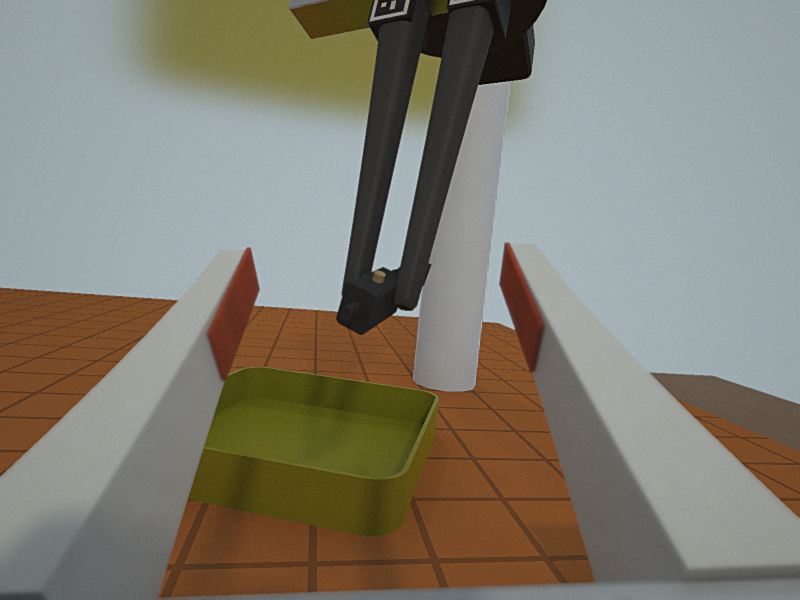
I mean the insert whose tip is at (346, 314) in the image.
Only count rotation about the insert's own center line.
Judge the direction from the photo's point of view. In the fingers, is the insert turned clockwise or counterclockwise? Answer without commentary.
Clockwise
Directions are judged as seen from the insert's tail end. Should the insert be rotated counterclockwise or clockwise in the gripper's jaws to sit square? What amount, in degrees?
Clockwise, 23°
